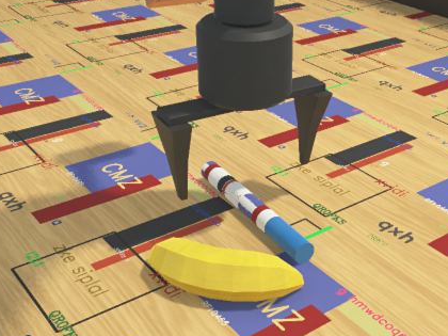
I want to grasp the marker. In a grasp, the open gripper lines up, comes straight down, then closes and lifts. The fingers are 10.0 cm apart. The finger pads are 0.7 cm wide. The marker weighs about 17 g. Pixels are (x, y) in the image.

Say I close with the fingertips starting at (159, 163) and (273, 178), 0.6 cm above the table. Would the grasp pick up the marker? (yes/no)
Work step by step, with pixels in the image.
Way in: clear.
The fingers overlap it by 1.0 cm from their tips.
They meet a corner or a slope.
That's too steep for friction to hold.
Answer: no
